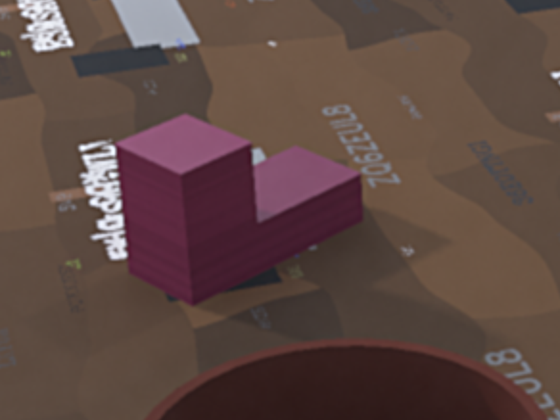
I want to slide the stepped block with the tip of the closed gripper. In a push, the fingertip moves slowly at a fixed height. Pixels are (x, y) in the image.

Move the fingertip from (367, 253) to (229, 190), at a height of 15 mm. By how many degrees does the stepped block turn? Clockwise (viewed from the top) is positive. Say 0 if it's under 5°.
-33
